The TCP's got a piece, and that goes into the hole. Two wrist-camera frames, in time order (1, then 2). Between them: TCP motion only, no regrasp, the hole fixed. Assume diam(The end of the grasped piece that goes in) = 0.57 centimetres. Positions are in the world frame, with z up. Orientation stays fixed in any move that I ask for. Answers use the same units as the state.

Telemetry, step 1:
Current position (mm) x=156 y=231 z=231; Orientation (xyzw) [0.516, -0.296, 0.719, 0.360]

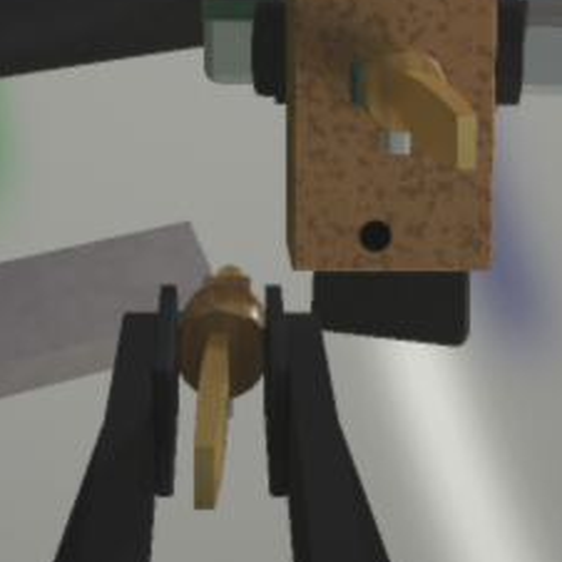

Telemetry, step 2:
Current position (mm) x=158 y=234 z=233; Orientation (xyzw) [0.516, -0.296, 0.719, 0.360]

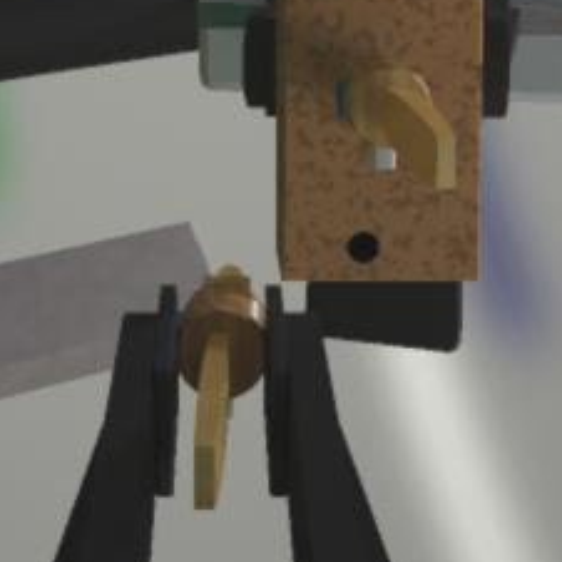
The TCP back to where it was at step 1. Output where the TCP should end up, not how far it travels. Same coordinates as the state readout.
x=156 y=231 z=231

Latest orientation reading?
[0.516, -0.296, 0.719, 0.360]
